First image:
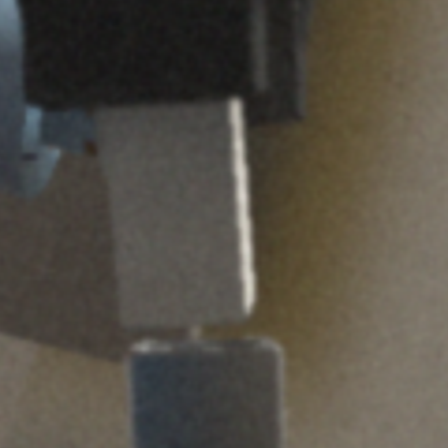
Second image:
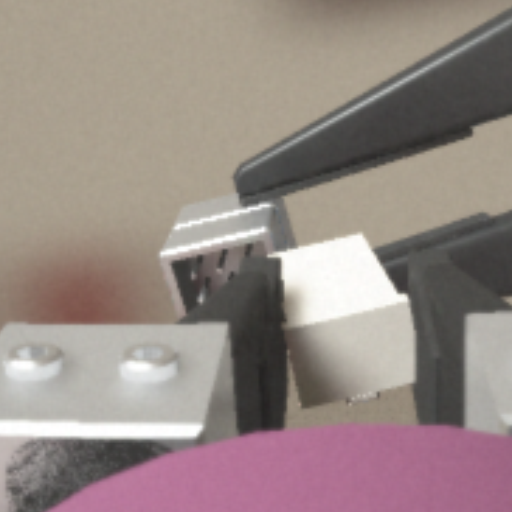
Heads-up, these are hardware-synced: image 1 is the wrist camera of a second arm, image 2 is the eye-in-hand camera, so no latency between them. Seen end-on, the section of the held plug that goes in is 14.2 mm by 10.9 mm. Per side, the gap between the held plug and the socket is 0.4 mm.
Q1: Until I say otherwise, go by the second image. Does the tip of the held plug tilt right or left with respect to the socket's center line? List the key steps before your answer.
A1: Tip at (321, 277)
20 mm back along its center line: (343, 329)
If it were straight, that would be at (320, 329)
The difference has a component of 22.9 px right
At about 7.64 px/mm, that's 22.9 / 7.64 = 3.0 mm
Its rear end leans asin(3.0 / 20) = 9° that way, so its tip points left
So: Left

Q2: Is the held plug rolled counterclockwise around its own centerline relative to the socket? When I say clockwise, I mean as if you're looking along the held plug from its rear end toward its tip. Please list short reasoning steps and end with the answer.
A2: Across its tip, its midline runs from (275, 288) to (367, 266)
Matched to the socket, that would run from (275, 290) to (366, 263)
So it's rolled about 4° clockwise
So: No

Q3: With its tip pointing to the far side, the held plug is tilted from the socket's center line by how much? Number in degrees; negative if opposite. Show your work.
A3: Tip at (321, 277)
20 mm back along its center line: (343, 329)
If it were straight, that would be at (320, 329)
The difference has a component of 3.4 px to the near side
At about 6.94 px/mm, that's 3.4 / 6.94 = 0.5 mm
Its rear end leans asin(0.5 / 20) = 1° that way, so its tip points to the far side
So: 1

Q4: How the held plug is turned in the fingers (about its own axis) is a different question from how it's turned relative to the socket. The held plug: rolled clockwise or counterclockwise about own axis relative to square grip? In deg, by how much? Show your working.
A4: Across its tip, its midline runs from (275, 288) to (367, 266)
Square in the fingers, that would run from (274, 281) to (368, 273)
So it's rolled about 9° counterclockwise
So: Counterclockwise, 9 degrees

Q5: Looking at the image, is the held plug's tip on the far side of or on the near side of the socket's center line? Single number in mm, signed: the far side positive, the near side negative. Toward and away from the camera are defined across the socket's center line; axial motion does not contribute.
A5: -5.0
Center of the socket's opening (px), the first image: (203, 344)
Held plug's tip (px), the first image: (190, 312)
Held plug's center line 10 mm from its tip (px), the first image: (181, 201)
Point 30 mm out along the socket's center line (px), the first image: (191, 43)
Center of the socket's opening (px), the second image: (226, 285)
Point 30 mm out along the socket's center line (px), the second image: (203, 368)
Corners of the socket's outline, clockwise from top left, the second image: (169, 261), (262, 239), (283, 308), (191, 329)
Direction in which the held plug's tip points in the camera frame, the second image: [-0.14, -0.14, 0.98]
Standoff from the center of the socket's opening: 3.6 mm
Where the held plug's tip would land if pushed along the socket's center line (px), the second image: (321, 269)
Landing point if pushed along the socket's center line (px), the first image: (191, 352)
